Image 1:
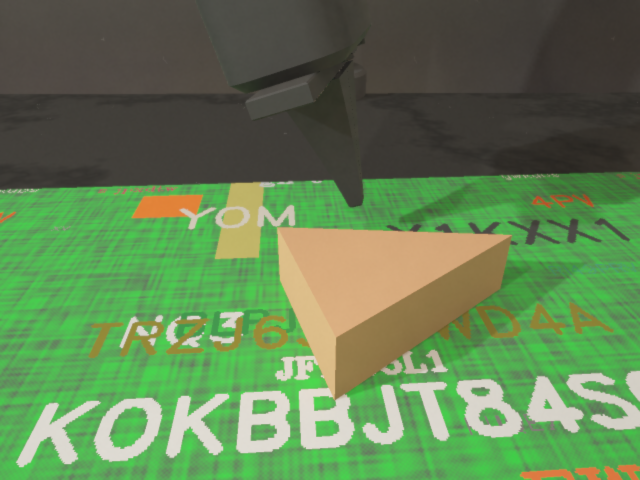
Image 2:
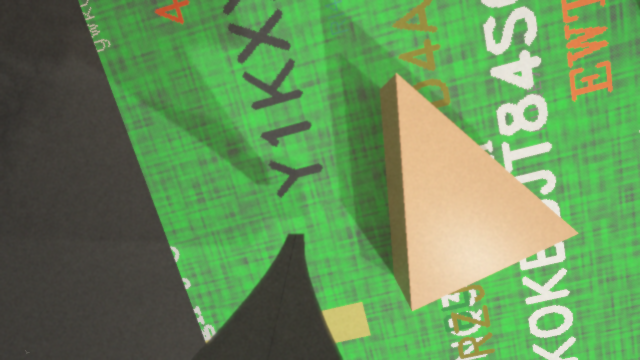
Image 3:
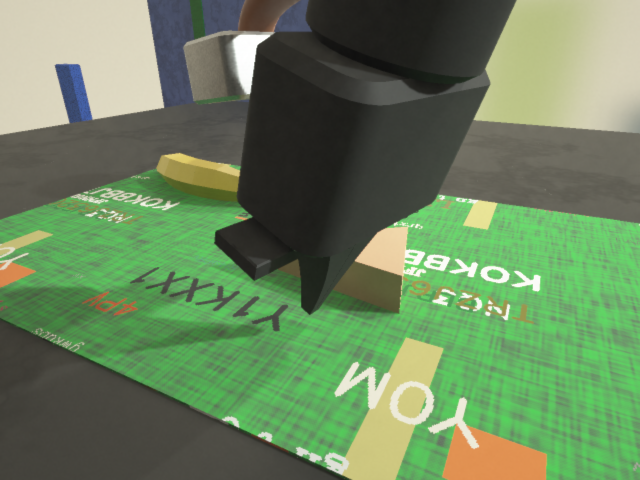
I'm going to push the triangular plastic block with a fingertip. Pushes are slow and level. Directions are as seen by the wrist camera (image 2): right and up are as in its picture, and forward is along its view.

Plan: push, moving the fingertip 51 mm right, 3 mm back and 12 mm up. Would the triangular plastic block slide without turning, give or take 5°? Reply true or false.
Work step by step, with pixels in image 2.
The push goes from (296, 238) to (438, 207).
In image 2, it goes mostly right.
The center of mass is at (446, 203).
The push's line passes through the center of mass.
Pushing right, through the center of mass, slides it with almost no turn.
Answer: true

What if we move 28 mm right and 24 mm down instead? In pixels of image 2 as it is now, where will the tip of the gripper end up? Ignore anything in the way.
(373, 303)
